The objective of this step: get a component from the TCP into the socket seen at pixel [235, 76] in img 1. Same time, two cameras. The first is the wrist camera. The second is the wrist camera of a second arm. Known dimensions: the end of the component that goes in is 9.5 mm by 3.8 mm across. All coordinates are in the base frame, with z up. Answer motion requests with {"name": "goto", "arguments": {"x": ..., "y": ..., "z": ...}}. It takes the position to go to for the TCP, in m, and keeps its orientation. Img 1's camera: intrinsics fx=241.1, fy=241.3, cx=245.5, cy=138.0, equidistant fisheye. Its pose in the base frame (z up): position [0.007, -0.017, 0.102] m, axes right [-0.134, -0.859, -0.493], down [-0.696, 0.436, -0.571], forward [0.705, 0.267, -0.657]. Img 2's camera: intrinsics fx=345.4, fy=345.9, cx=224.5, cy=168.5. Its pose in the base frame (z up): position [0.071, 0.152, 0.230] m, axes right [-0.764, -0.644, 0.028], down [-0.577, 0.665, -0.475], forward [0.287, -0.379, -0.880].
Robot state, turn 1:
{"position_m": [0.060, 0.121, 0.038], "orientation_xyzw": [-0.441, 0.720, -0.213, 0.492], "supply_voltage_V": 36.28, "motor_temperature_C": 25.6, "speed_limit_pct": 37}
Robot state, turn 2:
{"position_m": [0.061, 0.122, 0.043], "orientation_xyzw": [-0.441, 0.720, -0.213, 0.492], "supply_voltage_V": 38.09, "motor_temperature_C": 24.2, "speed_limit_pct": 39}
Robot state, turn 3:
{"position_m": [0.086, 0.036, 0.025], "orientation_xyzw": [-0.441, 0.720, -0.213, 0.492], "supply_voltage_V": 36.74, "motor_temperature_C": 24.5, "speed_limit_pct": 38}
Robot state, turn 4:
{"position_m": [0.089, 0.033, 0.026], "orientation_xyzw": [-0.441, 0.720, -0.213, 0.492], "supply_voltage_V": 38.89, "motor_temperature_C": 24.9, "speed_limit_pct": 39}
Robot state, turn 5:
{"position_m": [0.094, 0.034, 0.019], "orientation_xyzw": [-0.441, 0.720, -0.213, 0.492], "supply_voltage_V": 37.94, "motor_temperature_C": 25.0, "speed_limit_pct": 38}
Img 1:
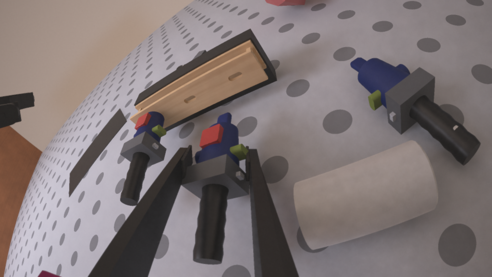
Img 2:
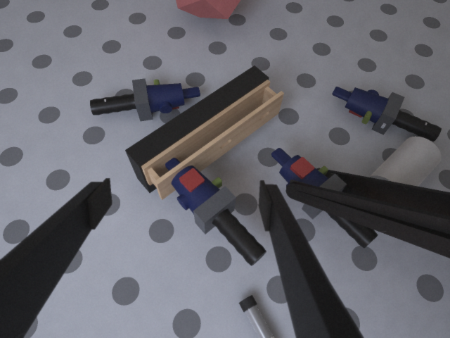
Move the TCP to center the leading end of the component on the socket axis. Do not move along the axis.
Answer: {"name": "goto", "arguments": {"x": 0.092, "y": 0.023, "z": 0.027}}
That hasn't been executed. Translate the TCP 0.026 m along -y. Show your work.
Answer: Now at [0.094, 0.034, 0.019]
Move by [0.000, -0.026, 0.000]
x: 0.094 + 0.000 = 0.094
y: 0.034 - 0.026 = 0.008
z: 0.019 + 0.000 = 0.019
Final answer: {"name": "goto", "arguments": {"x": 0.094, "y": 0.008, "z": 0.019}}
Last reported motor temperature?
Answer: 25.0 C
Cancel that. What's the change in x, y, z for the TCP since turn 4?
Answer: [0.005, 0.001, -0.007]
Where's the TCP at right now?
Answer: [0.094, 0.034, 0.019]
